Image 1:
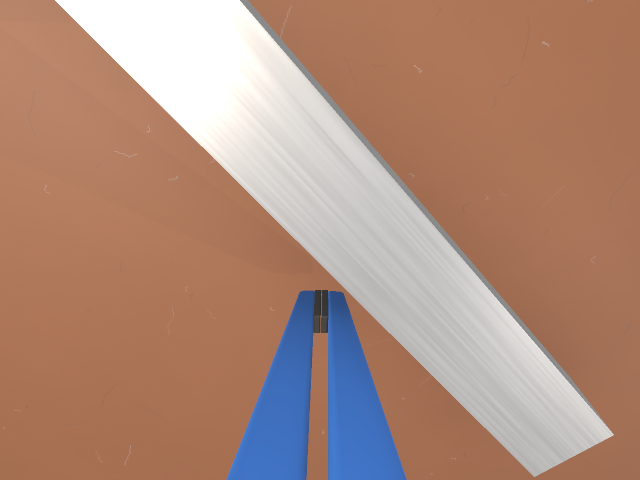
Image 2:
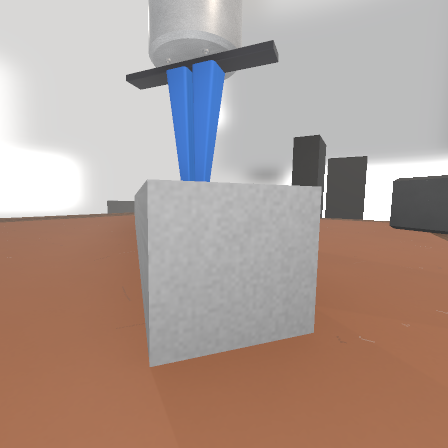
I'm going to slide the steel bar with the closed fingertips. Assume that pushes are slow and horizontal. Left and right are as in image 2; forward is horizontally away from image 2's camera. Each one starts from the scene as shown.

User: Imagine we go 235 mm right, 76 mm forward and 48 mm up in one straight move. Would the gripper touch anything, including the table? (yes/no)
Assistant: no

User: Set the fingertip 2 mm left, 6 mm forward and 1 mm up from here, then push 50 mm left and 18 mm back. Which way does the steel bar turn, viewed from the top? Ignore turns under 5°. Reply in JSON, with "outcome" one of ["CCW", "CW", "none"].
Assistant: {"outcome": "CCW"}

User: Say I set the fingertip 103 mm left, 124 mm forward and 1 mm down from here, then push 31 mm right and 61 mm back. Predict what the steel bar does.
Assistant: It slides along with almost no turn.
